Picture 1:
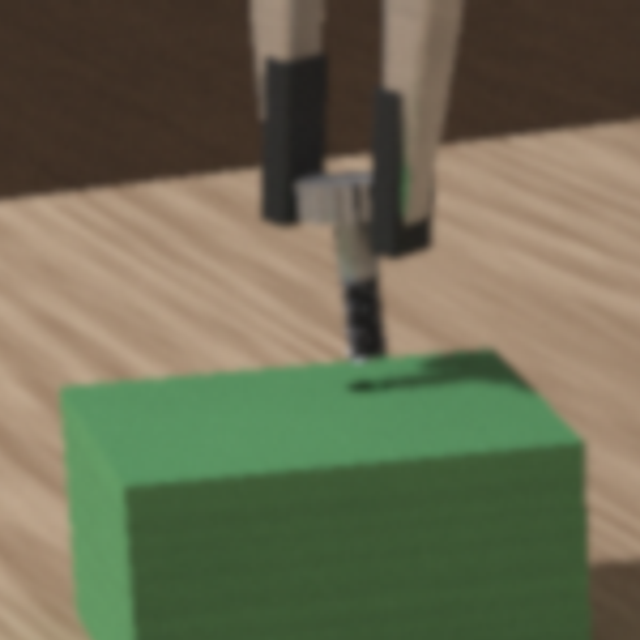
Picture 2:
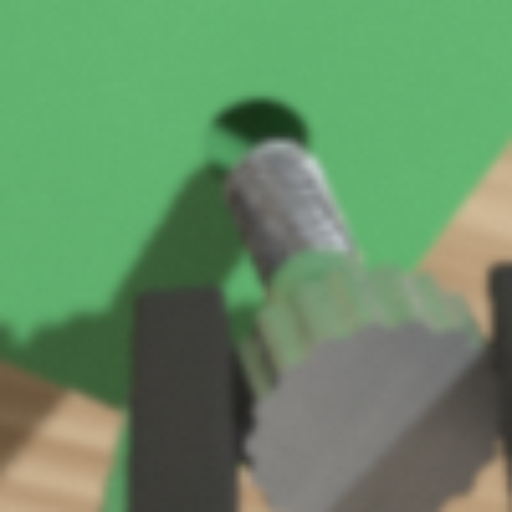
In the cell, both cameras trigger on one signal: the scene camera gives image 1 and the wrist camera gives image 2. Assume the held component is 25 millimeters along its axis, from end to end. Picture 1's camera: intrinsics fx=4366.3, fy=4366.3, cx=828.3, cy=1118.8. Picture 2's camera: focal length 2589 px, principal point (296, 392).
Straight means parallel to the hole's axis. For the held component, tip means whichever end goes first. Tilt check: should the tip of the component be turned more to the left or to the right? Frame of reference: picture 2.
right

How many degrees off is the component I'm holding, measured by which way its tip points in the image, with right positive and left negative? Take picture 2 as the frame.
-7°

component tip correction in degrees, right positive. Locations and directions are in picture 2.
7

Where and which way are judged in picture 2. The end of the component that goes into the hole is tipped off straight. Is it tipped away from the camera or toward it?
toward

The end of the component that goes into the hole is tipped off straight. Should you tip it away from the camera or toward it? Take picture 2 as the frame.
away
